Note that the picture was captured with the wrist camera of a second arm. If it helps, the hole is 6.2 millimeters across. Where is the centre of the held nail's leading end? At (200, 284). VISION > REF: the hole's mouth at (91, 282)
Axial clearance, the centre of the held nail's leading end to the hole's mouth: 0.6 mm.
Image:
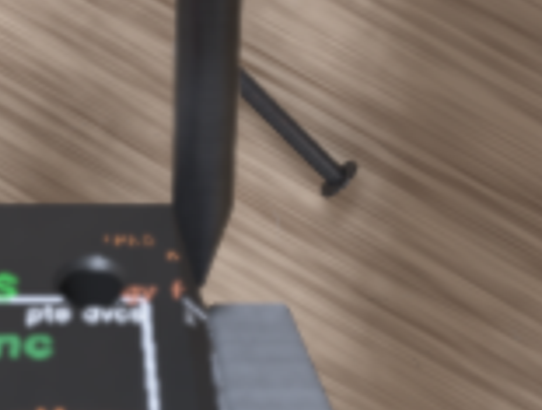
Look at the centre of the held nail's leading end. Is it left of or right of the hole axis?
Right
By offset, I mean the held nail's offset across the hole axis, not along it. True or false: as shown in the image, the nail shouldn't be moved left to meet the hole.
False
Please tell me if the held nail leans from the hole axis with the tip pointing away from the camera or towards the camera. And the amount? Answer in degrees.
Towards, 5.2°
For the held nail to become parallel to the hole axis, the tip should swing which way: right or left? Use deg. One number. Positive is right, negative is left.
-1.2
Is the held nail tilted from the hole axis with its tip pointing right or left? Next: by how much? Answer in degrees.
Right, 1.2°
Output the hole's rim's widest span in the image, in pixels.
64 px
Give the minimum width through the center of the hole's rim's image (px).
42 px
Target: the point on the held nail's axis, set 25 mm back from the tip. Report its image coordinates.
(207, 39)
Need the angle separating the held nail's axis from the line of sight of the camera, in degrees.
56.3°
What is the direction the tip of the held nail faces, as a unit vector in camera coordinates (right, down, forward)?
[0.01, 0.94, 0.33]
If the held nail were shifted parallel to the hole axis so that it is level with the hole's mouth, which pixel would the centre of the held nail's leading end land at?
(199, 289)
